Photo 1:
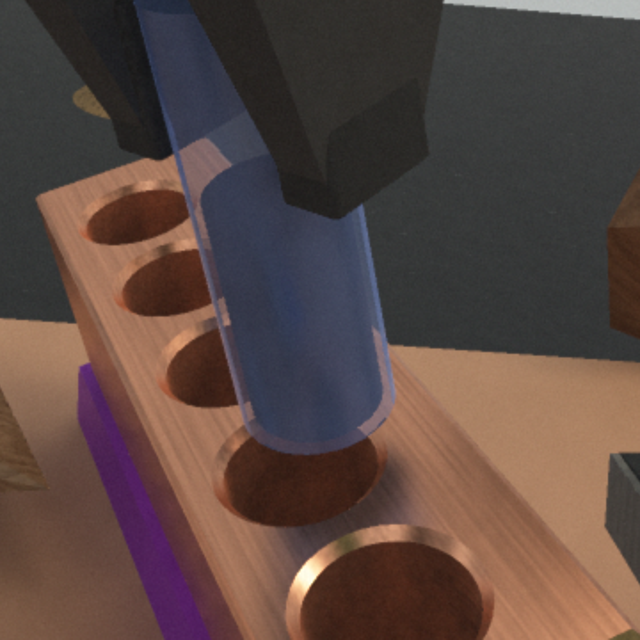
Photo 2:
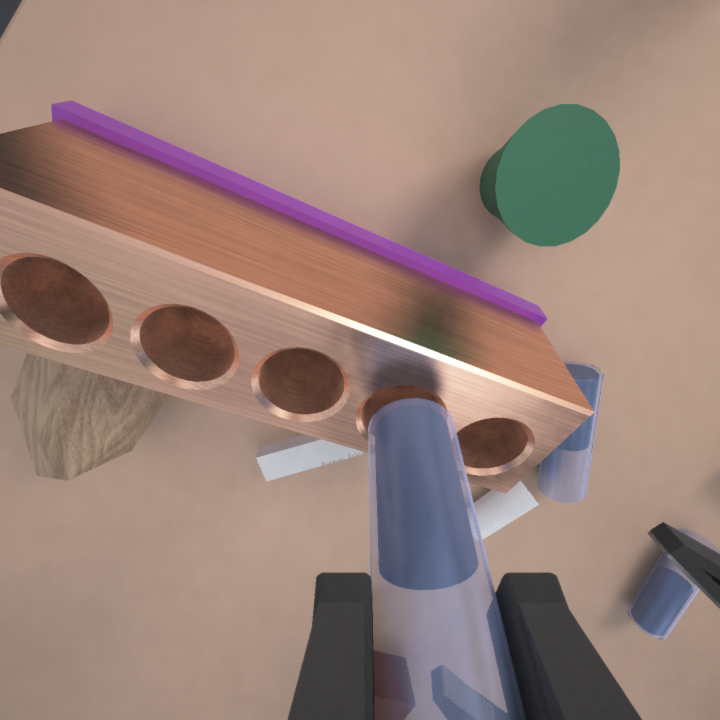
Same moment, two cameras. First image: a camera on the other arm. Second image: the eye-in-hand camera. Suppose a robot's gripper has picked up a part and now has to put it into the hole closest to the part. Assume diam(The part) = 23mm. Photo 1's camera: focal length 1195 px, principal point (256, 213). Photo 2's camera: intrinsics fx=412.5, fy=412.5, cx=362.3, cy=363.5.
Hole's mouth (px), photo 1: (298, 461)
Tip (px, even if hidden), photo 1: (319, 406)
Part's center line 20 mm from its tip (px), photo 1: (295, 296)
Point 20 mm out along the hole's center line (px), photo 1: (273, 356)
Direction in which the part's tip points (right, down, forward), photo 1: [0.19, 0.85, 0.49]
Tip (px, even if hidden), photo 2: (410, 427)
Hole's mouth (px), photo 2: (401, 419)
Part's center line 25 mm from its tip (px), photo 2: (420, 509)
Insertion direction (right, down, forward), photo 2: [0.00, -0.61, 0.79]
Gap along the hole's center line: 7.8 mm
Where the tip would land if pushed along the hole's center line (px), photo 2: (408, 407)
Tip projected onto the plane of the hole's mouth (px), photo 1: (328, 446)
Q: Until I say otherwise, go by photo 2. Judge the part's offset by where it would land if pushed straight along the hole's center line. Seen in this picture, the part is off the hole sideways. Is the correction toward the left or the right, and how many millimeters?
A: Toward the left, 2.3 mm
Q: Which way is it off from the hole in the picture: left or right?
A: Right
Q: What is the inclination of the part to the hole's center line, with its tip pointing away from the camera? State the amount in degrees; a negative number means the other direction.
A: 0.0
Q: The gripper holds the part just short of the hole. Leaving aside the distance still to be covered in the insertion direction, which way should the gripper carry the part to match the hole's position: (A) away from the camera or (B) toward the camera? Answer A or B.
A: A
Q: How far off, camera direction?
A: 4.7 mm too close to the camera.
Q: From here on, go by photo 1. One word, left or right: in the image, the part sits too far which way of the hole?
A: right
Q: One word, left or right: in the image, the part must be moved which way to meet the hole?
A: left
